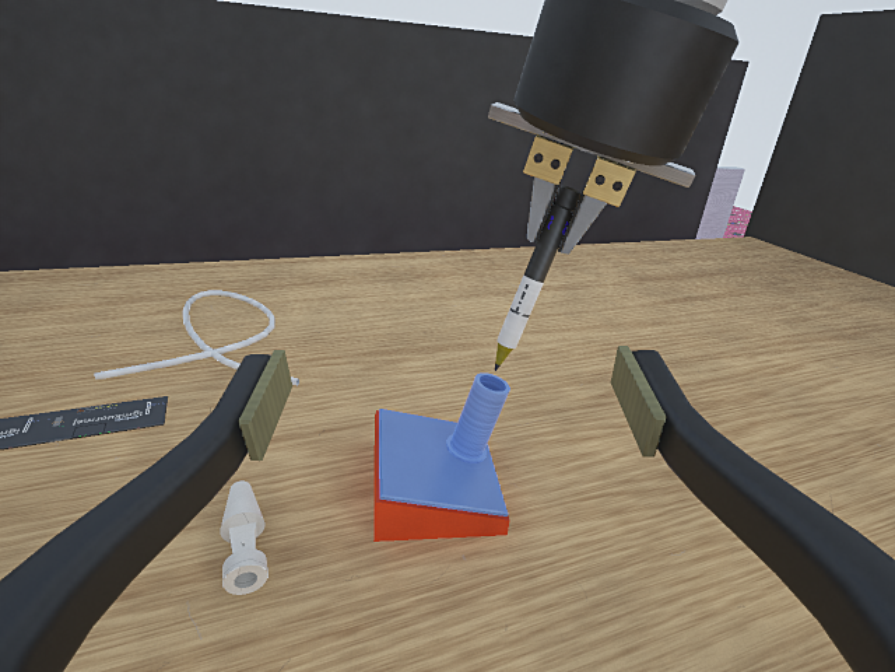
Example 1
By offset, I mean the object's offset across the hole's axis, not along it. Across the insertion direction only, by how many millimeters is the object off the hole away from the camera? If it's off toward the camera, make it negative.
+9.8 mm
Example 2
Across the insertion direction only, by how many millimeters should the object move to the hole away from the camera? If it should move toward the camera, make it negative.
-9.8 mm
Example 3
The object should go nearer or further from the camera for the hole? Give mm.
Nearer, 9.8 mm.
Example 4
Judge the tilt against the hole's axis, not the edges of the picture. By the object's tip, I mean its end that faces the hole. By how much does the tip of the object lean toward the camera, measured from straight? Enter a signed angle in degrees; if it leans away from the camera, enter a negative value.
7.2°
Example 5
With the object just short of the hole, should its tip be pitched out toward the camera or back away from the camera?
Back away from the camera
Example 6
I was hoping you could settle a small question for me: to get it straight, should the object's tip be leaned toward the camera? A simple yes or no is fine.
No
